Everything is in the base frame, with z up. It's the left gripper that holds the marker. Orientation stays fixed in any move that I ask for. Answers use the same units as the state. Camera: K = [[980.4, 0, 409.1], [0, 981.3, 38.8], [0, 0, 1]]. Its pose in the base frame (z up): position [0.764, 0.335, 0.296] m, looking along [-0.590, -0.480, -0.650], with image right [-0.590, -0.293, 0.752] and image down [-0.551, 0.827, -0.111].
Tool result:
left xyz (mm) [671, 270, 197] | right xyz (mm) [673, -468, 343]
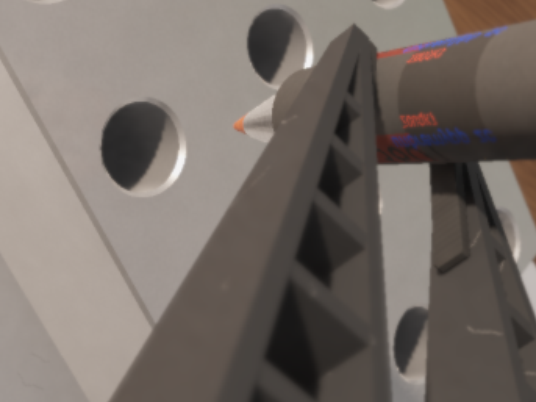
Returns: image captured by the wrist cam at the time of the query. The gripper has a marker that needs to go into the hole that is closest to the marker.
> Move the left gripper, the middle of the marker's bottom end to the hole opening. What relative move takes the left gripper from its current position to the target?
[1, 4, -28]
